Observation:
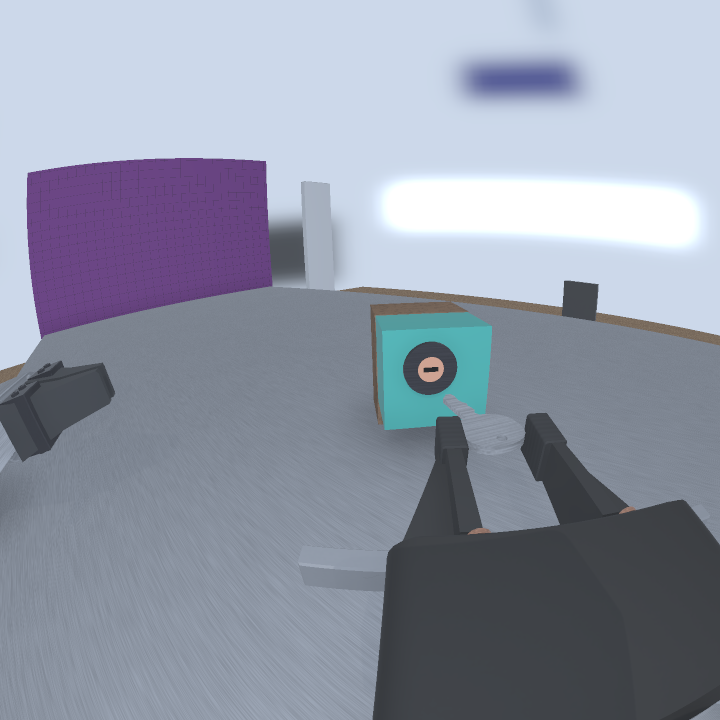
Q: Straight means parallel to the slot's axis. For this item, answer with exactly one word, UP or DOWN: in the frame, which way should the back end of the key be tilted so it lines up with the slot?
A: DOWN
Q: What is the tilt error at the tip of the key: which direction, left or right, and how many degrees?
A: Left, 10°
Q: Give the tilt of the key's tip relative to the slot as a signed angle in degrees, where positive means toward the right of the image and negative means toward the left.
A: -10°
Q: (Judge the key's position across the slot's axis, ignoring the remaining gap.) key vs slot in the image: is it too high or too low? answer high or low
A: low
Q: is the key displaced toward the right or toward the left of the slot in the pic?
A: toward the right
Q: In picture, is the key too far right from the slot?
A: Yes
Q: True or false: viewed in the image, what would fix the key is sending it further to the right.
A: False
